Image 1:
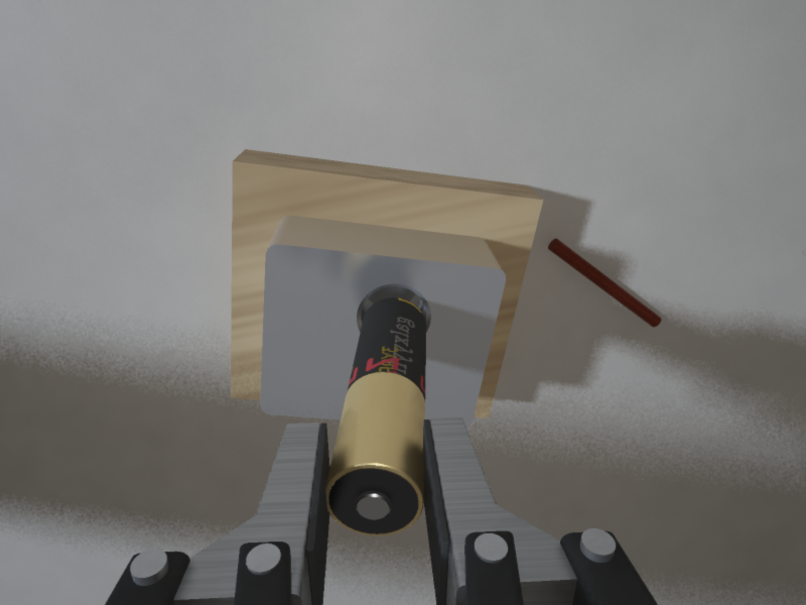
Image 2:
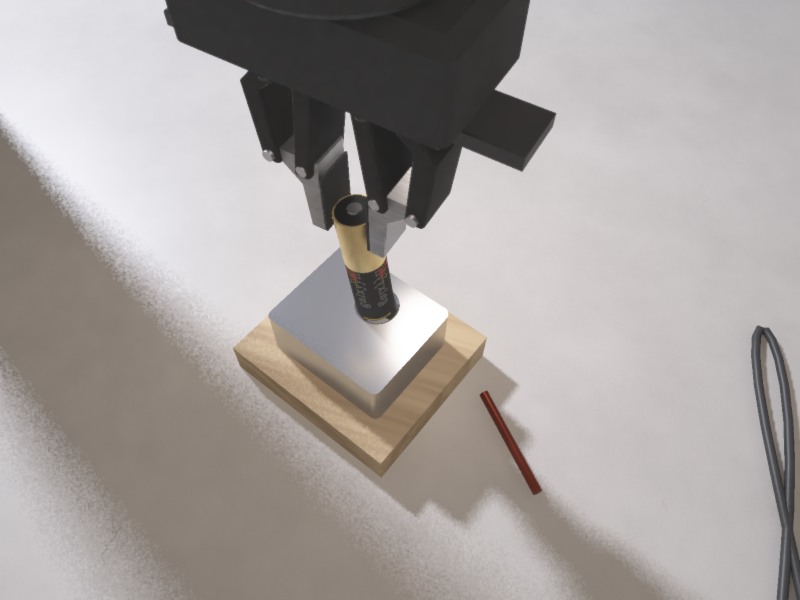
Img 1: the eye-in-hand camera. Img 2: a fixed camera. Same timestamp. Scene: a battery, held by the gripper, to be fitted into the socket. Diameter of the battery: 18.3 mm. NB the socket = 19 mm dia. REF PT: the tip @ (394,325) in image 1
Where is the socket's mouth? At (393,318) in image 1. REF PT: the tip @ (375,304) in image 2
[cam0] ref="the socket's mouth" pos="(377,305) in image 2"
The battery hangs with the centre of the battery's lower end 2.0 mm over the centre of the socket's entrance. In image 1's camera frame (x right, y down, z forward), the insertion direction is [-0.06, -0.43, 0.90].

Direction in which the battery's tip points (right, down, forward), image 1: [0.05, -0.46, 0.89]
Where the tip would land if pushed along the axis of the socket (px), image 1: (394,322)
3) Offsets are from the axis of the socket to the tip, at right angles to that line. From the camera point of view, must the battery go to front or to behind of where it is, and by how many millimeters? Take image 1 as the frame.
To front, 1.3 mm
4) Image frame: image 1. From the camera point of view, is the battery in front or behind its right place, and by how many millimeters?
Behind, 1.3 mm
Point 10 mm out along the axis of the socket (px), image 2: (376,293)
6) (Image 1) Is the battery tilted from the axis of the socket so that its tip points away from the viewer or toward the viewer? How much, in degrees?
Toward, 1 degree
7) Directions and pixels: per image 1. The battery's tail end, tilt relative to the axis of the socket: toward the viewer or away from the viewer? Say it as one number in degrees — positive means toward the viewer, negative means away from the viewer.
-1
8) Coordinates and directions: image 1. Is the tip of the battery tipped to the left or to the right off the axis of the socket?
Right
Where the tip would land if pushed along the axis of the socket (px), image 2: (375,307)
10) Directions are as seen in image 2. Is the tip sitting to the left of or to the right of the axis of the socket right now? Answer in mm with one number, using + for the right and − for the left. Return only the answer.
-0.7
